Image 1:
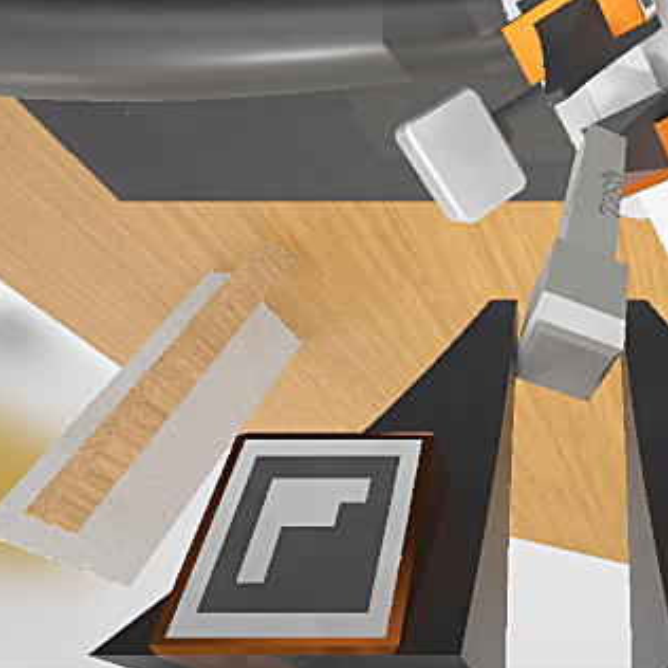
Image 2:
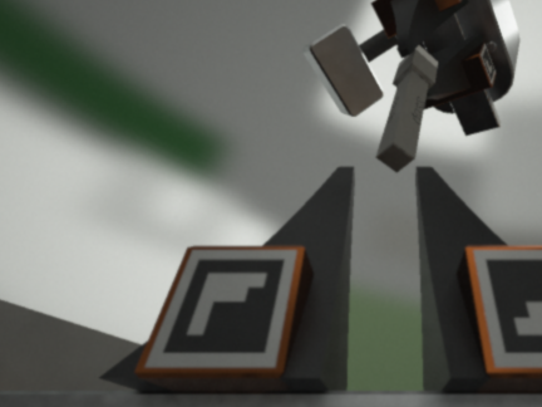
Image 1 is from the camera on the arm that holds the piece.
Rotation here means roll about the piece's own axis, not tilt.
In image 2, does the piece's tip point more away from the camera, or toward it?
toward
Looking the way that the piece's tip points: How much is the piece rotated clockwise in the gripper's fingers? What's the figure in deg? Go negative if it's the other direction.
+21
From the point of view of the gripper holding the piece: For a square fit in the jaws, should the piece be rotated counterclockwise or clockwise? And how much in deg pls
counterclockwise, 21 deg
